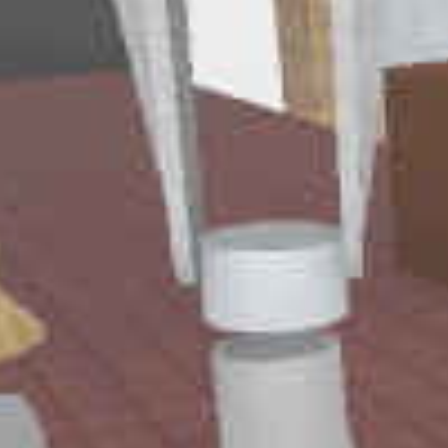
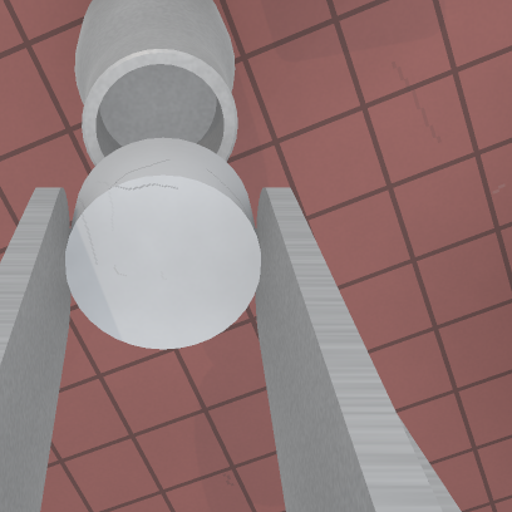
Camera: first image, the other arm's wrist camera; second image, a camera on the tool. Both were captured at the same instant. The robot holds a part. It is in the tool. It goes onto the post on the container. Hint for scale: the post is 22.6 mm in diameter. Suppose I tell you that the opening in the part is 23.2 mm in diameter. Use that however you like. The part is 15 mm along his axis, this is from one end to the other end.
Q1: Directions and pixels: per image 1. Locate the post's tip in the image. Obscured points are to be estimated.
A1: (275, 343)
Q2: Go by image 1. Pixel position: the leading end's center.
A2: (277, 314)
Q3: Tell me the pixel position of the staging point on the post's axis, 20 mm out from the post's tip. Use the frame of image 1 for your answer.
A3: (263, 231)
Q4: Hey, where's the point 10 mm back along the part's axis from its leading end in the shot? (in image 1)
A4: (273, 261)
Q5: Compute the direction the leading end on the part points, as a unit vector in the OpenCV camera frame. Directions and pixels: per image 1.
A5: [0.02, 0.93, 0.38]
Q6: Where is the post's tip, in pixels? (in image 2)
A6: (160, 127)
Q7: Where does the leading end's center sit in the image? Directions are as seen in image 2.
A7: (163, 221)
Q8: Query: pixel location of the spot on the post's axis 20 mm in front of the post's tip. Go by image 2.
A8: (164, 178)
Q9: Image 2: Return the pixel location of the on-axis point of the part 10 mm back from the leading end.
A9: (163, 251)
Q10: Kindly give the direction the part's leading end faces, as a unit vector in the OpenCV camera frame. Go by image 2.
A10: [0.00, -0.45, 0.89]
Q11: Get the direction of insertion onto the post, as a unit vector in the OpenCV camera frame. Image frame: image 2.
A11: [-0.03, -0.44, 0.90]
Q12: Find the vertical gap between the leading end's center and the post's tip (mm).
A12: 1.4 mm
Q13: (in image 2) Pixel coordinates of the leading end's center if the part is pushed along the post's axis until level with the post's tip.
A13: (162, 217)
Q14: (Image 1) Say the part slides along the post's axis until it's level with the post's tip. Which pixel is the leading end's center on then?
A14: (277, 321)
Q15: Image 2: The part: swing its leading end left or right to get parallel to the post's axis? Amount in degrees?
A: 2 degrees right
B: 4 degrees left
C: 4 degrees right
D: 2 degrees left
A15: D
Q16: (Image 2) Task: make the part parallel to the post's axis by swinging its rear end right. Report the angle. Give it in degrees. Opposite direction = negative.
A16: 2
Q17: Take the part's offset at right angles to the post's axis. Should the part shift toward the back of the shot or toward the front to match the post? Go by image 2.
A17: Toward the front
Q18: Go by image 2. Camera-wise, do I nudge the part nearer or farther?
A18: nearer
